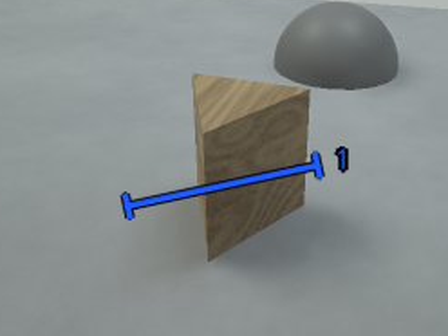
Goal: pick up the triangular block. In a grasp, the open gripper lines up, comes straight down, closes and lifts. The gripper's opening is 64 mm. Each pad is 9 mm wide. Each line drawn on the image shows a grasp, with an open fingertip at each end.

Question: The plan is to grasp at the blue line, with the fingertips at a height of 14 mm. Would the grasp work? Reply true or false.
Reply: true
